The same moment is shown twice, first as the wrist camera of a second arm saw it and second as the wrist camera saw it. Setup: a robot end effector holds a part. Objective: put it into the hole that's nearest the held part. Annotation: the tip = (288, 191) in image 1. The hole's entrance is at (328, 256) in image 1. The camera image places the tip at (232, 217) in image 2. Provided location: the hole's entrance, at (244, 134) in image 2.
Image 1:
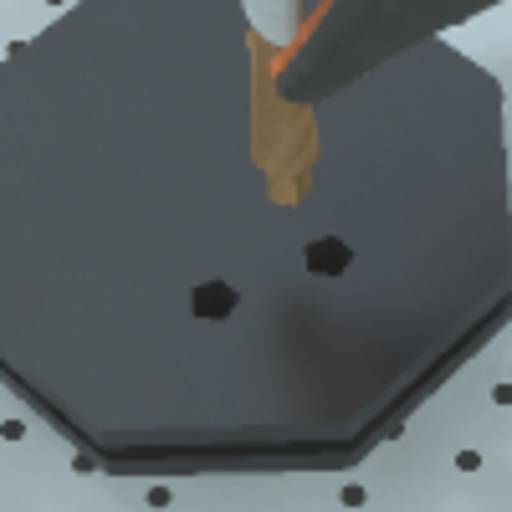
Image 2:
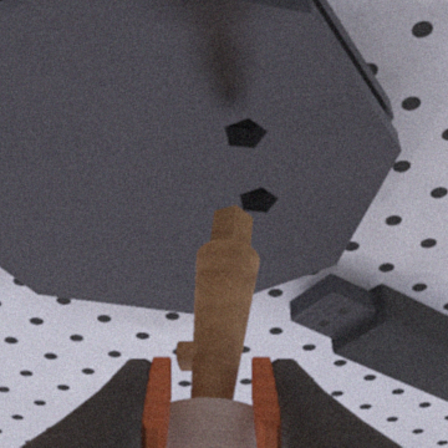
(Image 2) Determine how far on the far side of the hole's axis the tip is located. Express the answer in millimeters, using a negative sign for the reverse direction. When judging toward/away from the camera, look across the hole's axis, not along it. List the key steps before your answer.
Image 2: tip at (232, 217), hole at (244, 134)
Image 1: tip at (288, 191), hole at (328, 256)
Let g be the gap along the axis, d the offset away from image 2's camera, and s the offset to the right in image 2
s ≈ -2.0 mm
In image 2 it looks 10.8 mm out along the axis: 0.7 g + 0.71 d + 0.01 s = 10.8
In image 1 it looks -4.0 mm across the axis (right is positive): -0.97 d + 0.23 s = -4.0
Solving: g = 11.8 mm, d = 3.6 mm
=> 3.6

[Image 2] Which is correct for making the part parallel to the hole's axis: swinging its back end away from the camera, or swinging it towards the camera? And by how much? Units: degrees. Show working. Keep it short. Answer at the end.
Tip at (232, 217)
30 mm back along its center line: (207, 434)
If it were straight, that would be at (238, 438)
The difference has a component of 3.4 px towards the camera
At about 4.24 px/mm, that's 3.4 / 4.24 = 0.8 mm
Its back end leans asin(0.8 / 30) = 2° that way, so its tip points away from the camera
=> away, 2°

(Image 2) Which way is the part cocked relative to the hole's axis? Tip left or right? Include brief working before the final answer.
Tip at (232, 217)
30 mm back along its center line: (207, 434)
If it were straight, that would be at (238, 438)
The difference has a component of 30.1 px left
At about 9.53 px/mm, that's 30.1 / 9.53 = 3.2 mm
Its back end leans asin(3.2 / 30) = 6° that way, so its tip points right
=> right
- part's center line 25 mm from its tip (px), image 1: (275, 30)
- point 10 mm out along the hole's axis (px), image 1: (324, 206)
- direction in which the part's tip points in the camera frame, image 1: [-0.02, 0.73, 0.68]
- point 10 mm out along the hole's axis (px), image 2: (247, 188)
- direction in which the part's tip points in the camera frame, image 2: [0.11, -0.70, 0.71]
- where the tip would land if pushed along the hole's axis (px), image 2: (231, 152)
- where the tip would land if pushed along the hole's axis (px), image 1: (293, 251)

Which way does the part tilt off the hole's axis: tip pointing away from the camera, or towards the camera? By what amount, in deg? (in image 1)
towards, 6°

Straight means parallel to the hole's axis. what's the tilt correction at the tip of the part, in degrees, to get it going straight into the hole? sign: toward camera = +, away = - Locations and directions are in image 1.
-6°

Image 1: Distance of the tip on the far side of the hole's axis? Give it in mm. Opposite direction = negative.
1.2

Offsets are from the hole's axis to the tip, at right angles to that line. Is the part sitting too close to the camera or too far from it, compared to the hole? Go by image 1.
Too far
